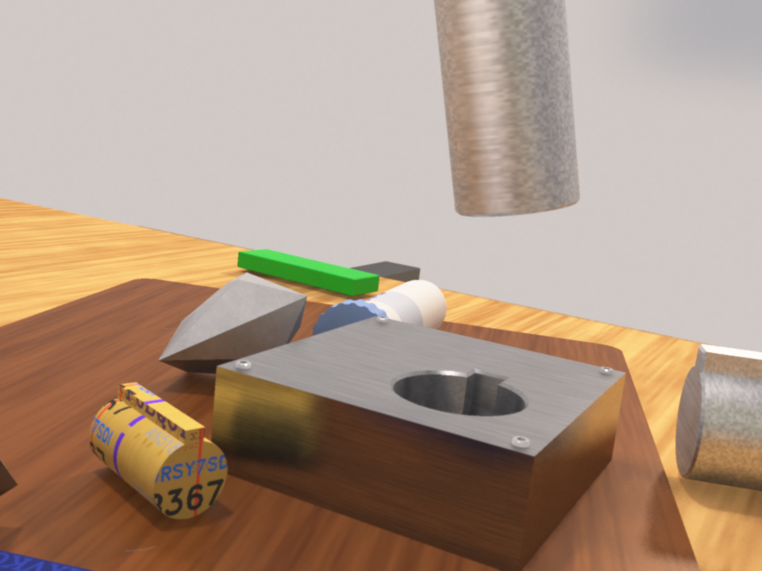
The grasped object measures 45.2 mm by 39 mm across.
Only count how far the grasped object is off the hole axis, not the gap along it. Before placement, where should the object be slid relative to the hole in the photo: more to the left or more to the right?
It should be slid more to the left.
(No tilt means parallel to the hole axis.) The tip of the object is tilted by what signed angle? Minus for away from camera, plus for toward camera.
-2.3°
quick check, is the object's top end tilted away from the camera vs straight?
no
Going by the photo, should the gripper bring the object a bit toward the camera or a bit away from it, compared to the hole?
A bit toward the camera, 28.2 mm.
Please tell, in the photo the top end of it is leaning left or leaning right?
left
